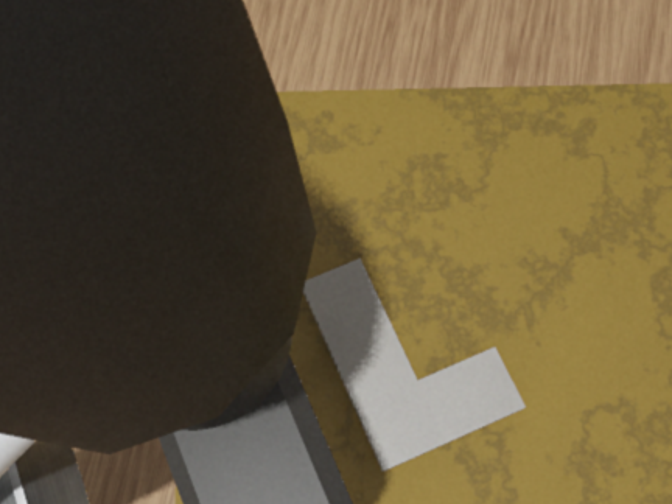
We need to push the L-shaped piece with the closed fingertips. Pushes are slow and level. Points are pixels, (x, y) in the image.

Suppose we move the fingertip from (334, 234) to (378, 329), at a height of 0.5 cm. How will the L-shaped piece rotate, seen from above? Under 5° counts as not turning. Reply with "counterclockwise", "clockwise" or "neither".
neither
